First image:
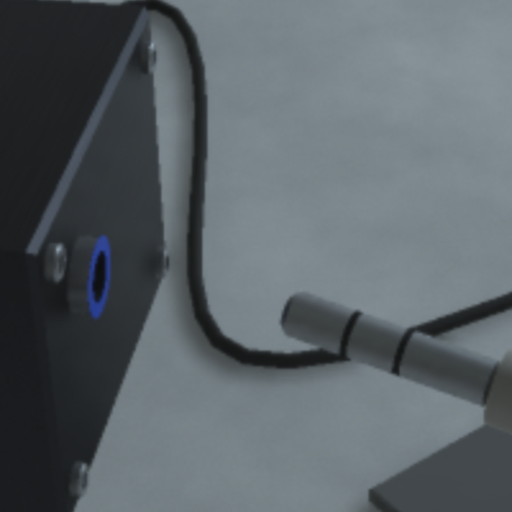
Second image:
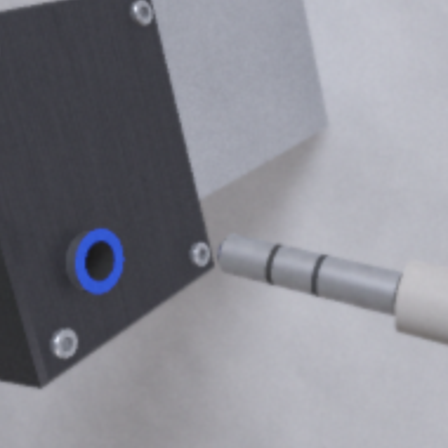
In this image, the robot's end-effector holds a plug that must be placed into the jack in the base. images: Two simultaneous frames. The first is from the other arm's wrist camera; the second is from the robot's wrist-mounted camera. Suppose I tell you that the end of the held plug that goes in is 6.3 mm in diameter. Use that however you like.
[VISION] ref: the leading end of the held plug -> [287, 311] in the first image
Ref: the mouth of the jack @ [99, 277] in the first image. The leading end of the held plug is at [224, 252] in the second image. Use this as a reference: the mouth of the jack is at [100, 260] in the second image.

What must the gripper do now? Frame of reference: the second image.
Swing the plug's tail end 11° up in the image and 11° toward the camera, pivoting on its tip. Move the plug 2 mm down in the image and 3 mm toward the camera. Then push it straight in.
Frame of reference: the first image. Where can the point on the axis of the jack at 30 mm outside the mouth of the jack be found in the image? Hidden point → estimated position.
[319, 299]
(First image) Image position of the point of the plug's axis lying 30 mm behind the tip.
[498, 386]
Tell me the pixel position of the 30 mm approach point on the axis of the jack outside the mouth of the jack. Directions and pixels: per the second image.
[235, 266]
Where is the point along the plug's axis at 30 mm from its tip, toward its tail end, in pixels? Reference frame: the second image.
[405, 296]
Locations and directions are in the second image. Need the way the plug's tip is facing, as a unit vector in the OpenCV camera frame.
[-0.89, -0.14, 0.44]
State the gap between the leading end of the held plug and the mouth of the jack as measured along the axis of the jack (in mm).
26 mm
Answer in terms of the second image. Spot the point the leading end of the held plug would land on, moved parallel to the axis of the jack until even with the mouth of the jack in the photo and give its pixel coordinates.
[111, 249]
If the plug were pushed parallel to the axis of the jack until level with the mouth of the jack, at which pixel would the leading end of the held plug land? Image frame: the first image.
[102, 292]
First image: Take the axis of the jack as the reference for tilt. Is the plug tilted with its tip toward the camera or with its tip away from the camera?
It's tilted 8° with its tip away from the camera.
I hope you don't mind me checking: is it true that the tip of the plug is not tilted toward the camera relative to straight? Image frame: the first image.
Yes
